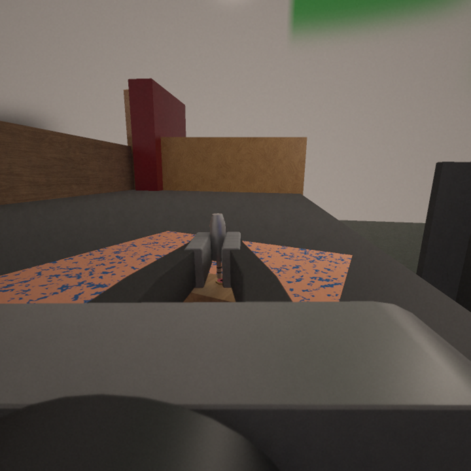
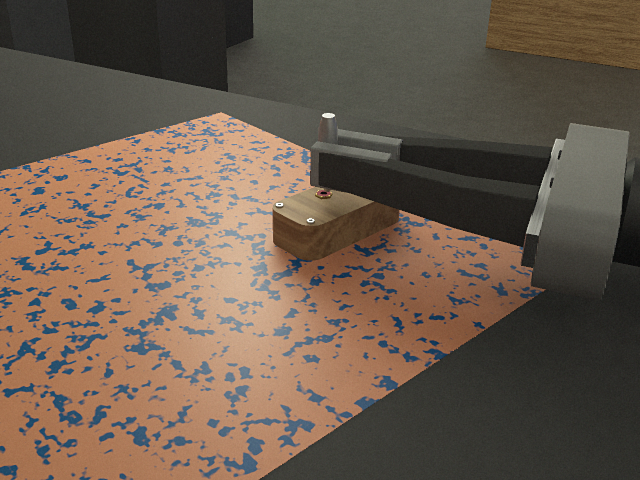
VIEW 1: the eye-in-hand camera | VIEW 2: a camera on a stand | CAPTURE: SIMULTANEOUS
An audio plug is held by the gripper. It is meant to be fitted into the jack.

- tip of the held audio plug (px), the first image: (219, 278)
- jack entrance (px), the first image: (222, 280)
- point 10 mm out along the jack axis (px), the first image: (222, 267)
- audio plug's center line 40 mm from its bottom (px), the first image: (217, 221)
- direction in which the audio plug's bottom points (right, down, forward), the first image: [0.02, 0.97, 0.24]
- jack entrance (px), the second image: (323, 193)
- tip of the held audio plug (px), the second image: (327, 191)
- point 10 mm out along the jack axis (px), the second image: (324, 177)
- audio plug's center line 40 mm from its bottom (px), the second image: (328, 124)
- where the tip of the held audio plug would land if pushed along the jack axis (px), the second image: (327, 195)
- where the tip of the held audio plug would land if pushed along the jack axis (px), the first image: (219, 281)

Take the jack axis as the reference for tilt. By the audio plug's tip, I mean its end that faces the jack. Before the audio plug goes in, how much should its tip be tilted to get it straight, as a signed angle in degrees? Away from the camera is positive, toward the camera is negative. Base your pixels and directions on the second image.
-2°

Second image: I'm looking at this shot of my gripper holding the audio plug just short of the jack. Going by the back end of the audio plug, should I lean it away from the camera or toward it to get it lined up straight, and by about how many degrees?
Away from the camera, 2°

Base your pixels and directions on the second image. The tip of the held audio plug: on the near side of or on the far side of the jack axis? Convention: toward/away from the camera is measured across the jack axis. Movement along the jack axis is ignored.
near side

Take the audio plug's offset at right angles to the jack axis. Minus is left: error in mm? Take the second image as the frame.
1.9 mm

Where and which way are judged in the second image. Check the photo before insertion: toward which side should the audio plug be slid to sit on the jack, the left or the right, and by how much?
The left, 1.9 mm
